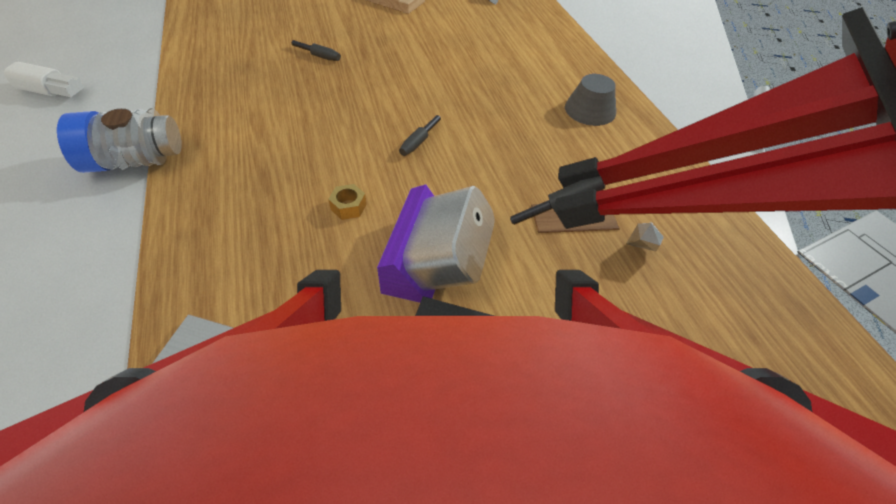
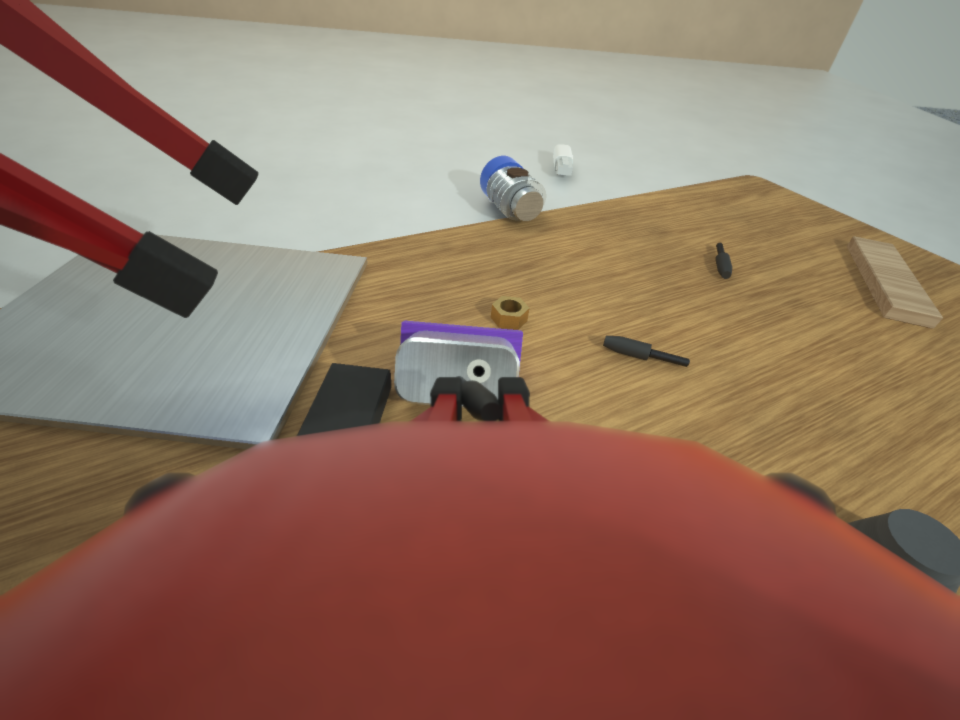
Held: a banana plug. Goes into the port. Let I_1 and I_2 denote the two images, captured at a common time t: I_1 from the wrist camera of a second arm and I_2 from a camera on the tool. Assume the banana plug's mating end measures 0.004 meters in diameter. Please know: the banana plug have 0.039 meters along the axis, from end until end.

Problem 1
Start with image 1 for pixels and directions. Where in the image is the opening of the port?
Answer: (477, 216)
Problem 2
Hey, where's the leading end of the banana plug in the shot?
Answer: (511, 221)
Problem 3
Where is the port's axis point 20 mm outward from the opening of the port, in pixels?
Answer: (519, 207)
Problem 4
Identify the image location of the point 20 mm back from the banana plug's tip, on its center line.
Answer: (556, 201)
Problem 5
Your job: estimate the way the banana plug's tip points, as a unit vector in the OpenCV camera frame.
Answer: [-0.85, 0.36, 0.38]
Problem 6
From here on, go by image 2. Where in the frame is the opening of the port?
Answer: (478, 371)
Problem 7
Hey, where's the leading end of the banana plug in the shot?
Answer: (458, 381)
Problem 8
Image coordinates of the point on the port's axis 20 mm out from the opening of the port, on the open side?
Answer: (478, 383)
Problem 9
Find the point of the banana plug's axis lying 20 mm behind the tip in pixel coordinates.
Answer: (472, 395)
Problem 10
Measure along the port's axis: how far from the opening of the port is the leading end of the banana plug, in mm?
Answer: 17.1 mm
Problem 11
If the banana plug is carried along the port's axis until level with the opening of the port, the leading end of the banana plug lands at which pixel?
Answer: (460, 371)
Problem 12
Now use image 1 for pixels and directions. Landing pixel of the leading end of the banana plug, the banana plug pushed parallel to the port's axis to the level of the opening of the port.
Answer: (475, 228)
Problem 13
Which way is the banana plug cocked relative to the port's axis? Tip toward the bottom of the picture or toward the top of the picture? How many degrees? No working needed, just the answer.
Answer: 11° down
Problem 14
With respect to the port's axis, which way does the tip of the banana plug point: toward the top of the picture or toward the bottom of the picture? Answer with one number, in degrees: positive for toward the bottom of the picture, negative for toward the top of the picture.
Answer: 11
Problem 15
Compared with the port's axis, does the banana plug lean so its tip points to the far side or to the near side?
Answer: near side
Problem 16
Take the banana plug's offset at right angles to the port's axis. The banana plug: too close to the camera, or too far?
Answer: Too close
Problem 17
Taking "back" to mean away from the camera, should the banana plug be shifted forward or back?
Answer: back
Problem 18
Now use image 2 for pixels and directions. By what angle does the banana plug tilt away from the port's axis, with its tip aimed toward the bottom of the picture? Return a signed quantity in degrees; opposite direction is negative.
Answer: 1
